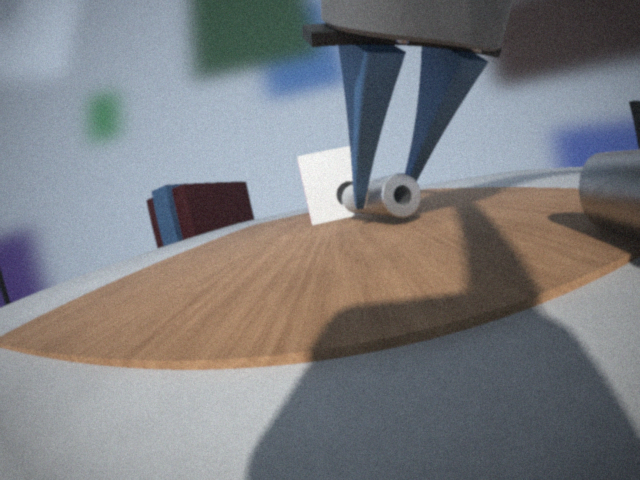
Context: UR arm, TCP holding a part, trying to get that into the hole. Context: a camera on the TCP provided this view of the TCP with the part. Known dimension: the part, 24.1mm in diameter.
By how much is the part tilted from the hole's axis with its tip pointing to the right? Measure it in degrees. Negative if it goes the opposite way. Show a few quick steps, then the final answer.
Tip at (356, 198)
50 mm back along its center line: (379, 196)
If it were straight, that would be at (370, 198)
The difference has a component of 8.9 px to the right
At about 1.5 px/mm, that's 8.9 / 1.5 = 5.9 mm
Its rear end leans asin(5.9 / 50) = 7° that way, so its tip points to the left
Answer: -7
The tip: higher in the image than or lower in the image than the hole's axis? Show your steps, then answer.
Tip at (356, 198), hole at (349, 194)
Gap along the axis ≈ 35.4 mm
Pushed straight in, it lands at (349, 198)
Its miss has a component of 4.5 px toward the bottom of the picture
Scale that way ≈ 1.05 px/mm
Offset = 4.5 / 1.05 = 4.3 mm
Answer: Lower
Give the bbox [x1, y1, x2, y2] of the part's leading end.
[342, 184, 369, 213]
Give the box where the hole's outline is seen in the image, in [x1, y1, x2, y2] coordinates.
[336, 180, 363, 207]
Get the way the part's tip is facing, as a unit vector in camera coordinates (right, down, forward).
[-0.19, -0.13, 0.97]
